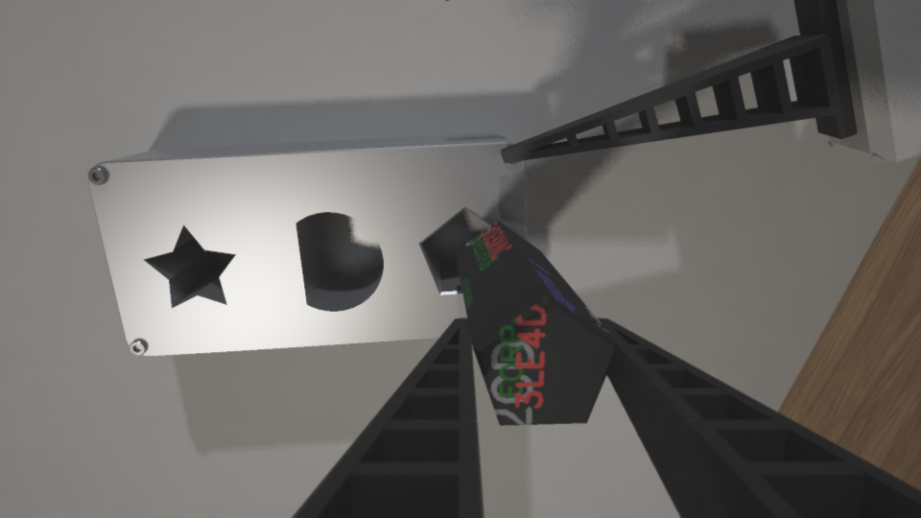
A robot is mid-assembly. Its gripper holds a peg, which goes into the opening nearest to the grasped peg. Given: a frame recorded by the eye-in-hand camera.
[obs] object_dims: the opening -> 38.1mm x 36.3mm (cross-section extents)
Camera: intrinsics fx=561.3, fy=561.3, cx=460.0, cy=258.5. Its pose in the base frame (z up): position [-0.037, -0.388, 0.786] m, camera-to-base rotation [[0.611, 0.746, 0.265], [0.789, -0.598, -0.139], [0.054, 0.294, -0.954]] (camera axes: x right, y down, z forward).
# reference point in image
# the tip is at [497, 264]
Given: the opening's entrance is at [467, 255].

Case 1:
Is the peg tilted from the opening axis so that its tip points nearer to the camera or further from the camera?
Further

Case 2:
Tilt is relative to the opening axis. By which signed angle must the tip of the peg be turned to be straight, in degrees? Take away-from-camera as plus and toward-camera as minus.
-3°

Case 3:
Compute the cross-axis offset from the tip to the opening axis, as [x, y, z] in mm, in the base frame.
[-10.5, -8.0, 0.0]

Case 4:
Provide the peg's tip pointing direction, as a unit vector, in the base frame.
[0.04, -0.03, -1.00]

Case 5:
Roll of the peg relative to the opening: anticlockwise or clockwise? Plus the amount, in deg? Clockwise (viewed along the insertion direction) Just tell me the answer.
3° clockwise

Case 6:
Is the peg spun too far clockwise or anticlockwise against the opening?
clockwise

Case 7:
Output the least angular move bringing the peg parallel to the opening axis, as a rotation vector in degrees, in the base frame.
[2, 2, 0]

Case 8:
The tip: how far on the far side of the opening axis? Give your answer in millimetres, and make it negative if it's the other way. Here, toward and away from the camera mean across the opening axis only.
7.0

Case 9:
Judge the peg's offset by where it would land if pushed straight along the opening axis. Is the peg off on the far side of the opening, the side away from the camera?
Yes
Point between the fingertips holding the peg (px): [530, 331]
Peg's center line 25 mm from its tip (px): [505, 280]
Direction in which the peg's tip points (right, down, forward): [-0.05, -0.24, 0.97]
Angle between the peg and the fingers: 3°
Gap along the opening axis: 2.2 mm
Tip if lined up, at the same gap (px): [467, 257]
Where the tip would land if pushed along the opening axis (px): [496, 262]
